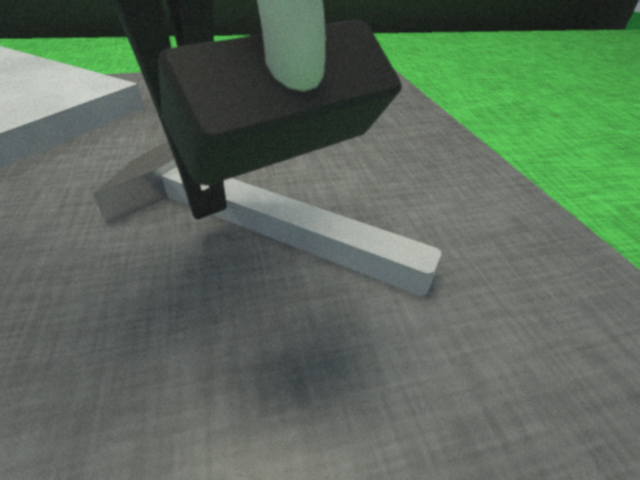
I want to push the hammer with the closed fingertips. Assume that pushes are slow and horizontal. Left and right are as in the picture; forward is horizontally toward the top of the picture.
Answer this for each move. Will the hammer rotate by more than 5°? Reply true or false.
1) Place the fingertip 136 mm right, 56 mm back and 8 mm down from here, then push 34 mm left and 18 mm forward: false
